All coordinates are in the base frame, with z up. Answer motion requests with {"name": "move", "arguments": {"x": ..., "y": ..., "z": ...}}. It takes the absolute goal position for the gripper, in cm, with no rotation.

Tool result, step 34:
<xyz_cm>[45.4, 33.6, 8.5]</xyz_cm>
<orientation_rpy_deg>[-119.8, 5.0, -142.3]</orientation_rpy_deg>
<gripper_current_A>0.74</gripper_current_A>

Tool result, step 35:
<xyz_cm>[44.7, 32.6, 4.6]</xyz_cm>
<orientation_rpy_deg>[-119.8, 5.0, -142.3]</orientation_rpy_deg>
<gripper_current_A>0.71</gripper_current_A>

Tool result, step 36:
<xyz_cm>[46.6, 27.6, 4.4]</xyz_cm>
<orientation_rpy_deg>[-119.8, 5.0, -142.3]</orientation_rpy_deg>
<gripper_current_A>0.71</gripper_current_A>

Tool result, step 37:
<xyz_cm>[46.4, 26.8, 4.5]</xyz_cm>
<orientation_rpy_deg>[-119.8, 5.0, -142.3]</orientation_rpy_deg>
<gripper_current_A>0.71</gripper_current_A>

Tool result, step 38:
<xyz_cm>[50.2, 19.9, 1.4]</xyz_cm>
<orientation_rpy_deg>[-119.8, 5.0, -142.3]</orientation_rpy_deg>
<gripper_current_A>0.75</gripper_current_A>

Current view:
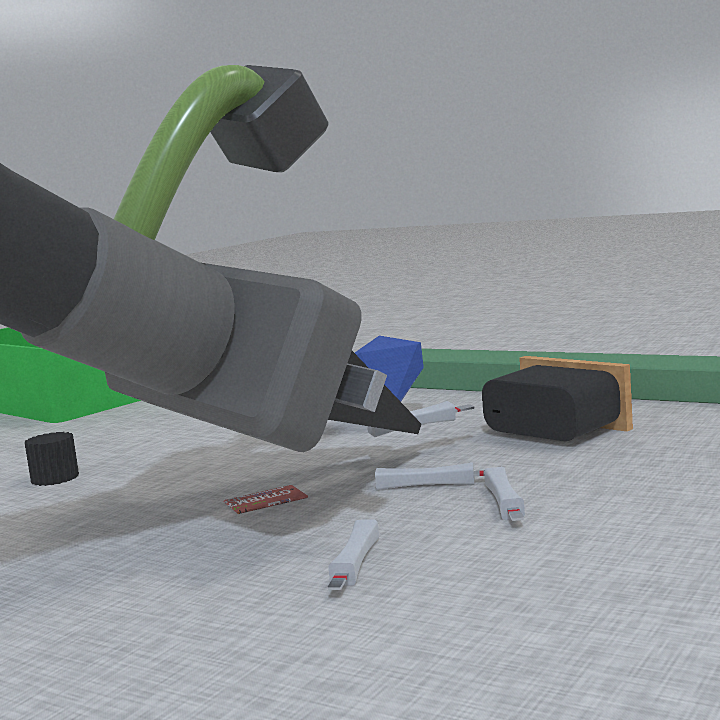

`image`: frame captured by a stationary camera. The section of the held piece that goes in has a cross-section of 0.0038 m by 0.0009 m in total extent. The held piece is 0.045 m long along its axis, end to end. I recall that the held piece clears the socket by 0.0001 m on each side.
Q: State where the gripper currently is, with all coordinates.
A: [50.2, 19.9, 1.4]
